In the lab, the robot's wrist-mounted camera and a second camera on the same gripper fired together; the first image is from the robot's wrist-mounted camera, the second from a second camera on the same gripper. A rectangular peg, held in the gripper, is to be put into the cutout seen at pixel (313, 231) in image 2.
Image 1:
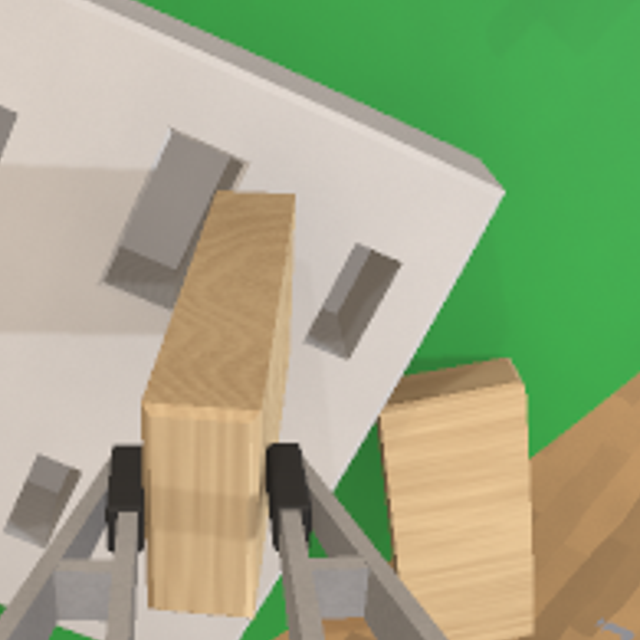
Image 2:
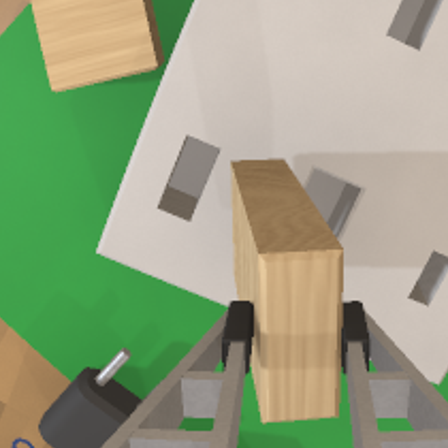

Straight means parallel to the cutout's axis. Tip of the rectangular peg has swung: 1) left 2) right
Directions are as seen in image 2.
1
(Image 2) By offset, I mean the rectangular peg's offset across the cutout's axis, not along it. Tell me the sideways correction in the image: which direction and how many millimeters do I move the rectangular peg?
Right, 16.4 mm
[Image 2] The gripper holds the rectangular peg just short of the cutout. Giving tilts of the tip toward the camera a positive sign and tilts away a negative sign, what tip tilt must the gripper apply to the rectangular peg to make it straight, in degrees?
+1.8°
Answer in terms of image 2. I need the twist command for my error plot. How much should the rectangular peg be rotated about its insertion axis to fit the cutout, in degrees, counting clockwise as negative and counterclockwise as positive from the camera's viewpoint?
-24.1°
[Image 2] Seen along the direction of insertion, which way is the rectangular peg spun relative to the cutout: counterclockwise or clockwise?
It's spun counterclockwise.
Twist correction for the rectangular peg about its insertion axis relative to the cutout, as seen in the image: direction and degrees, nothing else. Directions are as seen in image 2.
clockwise 24.1°
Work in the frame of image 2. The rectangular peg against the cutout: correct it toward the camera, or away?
away
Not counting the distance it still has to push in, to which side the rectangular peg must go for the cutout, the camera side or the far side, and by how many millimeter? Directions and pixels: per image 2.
To the far side, 7.9 mm.
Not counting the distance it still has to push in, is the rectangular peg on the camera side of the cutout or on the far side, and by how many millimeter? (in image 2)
On the camera side, 7.9 mm.
